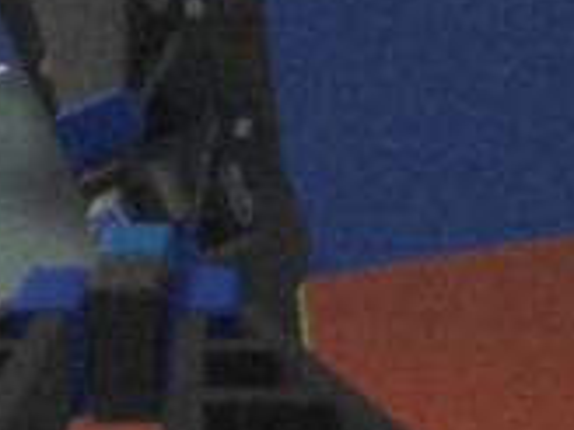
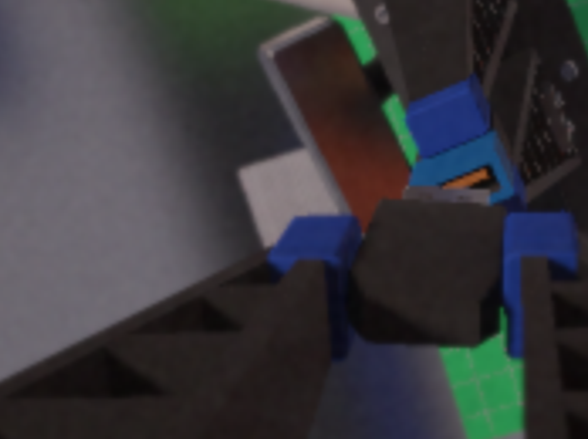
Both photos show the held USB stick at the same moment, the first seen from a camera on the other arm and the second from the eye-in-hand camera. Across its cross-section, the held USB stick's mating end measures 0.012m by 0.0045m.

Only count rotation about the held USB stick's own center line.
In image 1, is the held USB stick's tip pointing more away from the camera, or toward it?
Toward
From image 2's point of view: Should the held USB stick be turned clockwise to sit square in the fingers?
No
